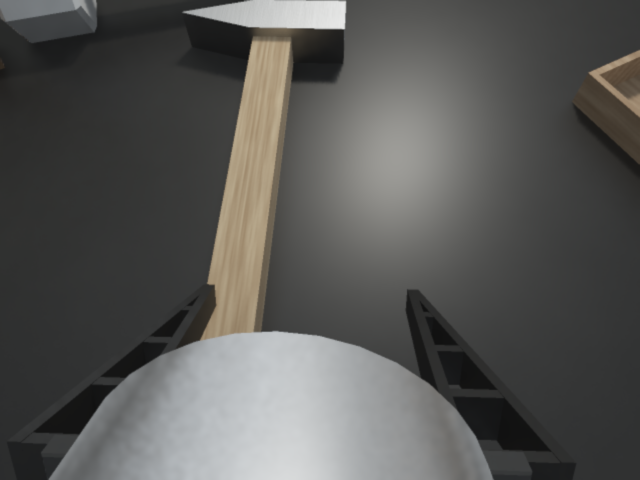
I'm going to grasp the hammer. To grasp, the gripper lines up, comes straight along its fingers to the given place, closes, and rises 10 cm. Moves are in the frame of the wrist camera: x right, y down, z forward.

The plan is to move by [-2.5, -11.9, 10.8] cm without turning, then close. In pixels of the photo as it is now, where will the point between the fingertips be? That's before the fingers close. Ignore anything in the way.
[271, 74]

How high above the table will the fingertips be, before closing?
0.9 cm

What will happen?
It's held firmly, and lifts cleanly.

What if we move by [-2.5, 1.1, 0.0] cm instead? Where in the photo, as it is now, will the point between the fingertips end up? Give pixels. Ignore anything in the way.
[242, 328]

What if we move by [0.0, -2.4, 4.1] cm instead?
[312, 234]

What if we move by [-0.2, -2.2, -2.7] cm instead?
[301, 237]

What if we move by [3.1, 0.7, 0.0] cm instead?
[394, 317]

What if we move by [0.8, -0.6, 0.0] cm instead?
[332, 281]
